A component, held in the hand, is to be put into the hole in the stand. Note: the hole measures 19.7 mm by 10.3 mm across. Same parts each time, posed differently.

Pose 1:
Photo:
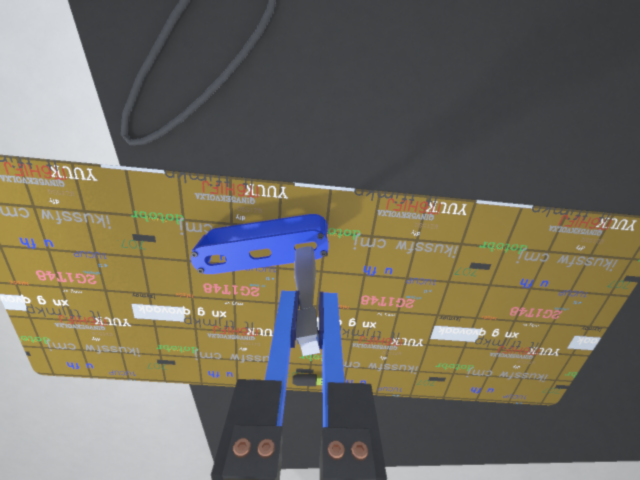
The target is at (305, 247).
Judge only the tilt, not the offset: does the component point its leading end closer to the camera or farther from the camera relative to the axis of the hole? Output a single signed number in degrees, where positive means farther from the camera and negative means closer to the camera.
4

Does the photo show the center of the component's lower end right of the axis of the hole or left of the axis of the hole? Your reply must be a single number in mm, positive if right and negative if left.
-0.8

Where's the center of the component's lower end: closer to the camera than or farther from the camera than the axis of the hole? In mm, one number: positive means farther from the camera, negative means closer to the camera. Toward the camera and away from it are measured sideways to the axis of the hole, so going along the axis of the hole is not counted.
1.6

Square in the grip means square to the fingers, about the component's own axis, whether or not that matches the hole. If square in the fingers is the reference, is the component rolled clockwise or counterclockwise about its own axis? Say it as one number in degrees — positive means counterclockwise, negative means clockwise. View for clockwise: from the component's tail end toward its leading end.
13

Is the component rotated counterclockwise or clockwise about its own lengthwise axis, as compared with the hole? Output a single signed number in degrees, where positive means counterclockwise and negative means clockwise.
1
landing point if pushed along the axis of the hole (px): (304, 248)
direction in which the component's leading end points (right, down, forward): [-0.07, -0.38, 0.92]

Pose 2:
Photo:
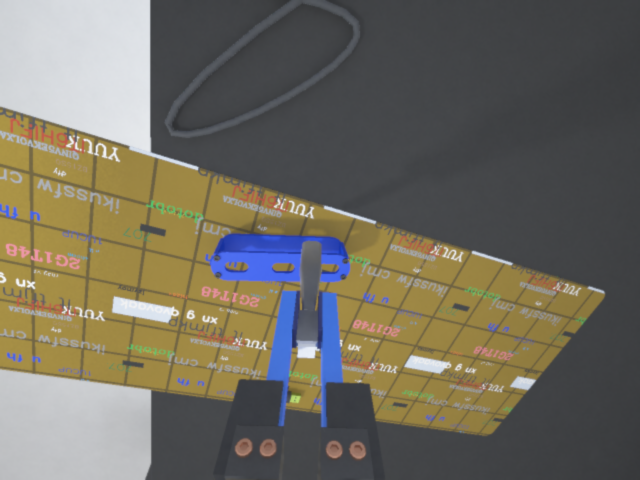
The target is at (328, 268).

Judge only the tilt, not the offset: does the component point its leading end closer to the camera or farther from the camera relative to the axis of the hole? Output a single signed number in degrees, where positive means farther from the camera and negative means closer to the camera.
-1

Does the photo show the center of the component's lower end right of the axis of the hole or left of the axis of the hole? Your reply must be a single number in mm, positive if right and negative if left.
-9.2

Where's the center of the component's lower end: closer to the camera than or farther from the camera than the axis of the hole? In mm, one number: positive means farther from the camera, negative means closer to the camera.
-28.8

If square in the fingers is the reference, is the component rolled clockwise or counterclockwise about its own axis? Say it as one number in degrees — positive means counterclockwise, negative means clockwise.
0

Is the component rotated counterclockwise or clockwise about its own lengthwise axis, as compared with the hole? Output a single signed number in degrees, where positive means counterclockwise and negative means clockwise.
1
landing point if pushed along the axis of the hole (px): (311, 242)
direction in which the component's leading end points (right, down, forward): [-0.01, -0.45, 0.89]

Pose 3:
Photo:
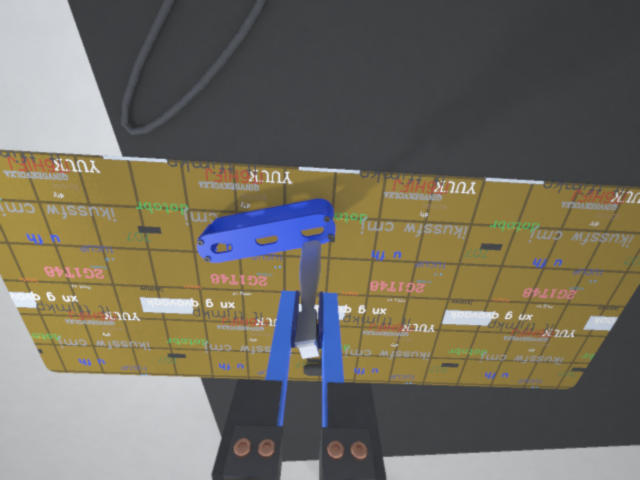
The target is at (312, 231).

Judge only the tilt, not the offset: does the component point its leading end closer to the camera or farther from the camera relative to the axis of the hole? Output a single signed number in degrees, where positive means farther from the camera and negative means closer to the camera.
0

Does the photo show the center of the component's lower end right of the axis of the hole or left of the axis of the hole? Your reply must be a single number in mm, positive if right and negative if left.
-0.1

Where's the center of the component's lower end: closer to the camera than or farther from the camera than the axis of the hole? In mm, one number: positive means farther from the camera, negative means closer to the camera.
9.8

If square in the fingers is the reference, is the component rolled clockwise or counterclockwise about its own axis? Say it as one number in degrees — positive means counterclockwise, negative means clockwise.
15

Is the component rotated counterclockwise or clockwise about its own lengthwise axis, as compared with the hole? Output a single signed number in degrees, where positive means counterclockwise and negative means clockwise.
0
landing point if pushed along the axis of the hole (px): (311, 241)
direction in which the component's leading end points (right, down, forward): [-0.01, -0.45, 0.89]

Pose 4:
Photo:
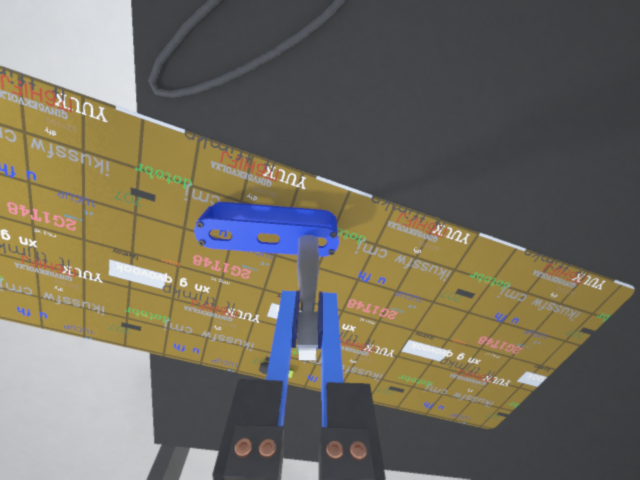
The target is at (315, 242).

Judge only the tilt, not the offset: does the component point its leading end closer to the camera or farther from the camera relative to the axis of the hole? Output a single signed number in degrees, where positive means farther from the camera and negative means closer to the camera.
-3

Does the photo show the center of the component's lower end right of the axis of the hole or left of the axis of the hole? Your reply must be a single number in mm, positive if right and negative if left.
-6.2

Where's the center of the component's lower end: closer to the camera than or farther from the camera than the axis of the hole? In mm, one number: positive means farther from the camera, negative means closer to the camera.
-4.9

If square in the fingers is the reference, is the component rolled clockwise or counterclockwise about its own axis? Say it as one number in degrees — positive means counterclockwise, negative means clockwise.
1

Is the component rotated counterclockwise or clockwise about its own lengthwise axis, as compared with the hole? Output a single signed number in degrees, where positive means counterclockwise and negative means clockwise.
3
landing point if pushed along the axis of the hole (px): (308, 236)
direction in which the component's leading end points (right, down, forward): [-0.04, -0.52, 0.85]

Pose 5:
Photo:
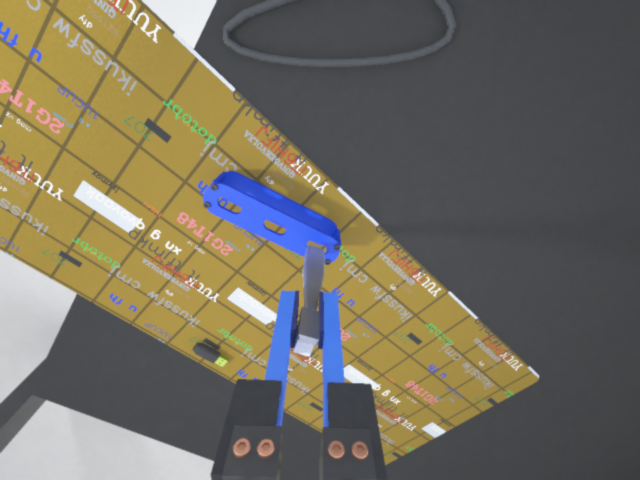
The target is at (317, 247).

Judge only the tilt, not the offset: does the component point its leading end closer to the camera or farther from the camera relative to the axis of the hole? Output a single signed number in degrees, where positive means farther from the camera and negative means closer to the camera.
4

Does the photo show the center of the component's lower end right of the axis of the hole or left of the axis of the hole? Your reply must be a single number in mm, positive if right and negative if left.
-1.6

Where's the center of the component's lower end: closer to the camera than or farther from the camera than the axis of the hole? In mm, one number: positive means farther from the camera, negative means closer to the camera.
0.8

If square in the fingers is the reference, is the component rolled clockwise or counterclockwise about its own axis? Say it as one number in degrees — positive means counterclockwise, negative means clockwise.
-16

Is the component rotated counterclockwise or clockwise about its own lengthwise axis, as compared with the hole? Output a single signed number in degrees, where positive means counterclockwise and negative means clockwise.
10
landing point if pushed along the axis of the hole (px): (315, 248)
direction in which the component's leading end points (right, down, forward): [0.01, -0.39, 0.92]

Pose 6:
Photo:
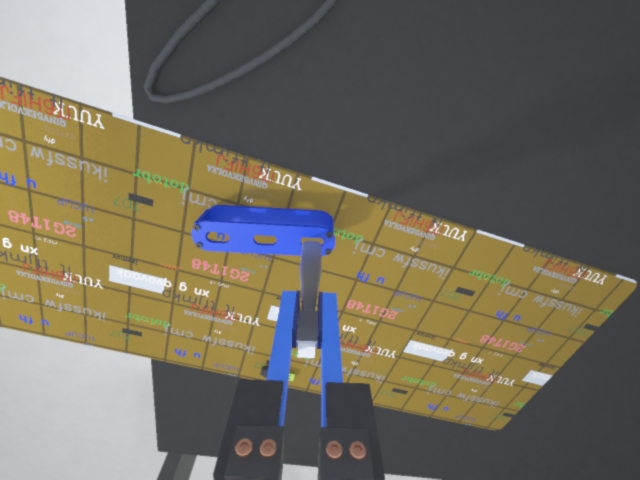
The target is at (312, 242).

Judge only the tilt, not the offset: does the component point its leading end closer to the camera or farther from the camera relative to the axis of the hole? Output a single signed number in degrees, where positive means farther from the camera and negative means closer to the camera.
0

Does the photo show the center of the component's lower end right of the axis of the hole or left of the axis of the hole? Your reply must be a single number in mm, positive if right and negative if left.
0.0

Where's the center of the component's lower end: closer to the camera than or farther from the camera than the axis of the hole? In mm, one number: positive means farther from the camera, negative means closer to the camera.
0.0

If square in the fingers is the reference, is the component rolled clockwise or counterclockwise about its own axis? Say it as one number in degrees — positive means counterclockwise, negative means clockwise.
0

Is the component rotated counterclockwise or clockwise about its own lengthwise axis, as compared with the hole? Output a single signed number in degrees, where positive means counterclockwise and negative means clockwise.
0
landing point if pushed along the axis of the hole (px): (312, 242)
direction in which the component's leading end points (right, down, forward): [-0.01, -0.45, 0.89]
